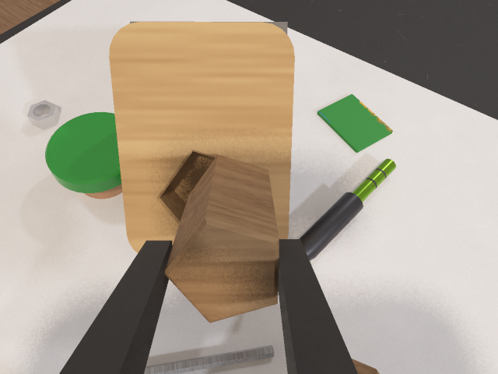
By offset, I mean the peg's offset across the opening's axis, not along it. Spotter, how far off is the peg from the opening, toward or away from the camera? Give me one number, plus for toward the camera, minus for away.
+3 mm
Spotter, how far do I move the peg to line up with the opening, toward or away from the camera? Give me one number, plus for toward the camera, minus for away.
-3 mm
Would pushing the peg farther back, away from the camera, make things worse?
No
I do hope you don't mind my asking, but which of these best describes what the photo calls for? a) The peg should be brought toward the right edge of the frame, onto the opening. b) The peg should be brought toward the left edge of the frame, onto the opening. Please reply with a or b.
b
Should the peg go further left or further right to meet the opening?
left
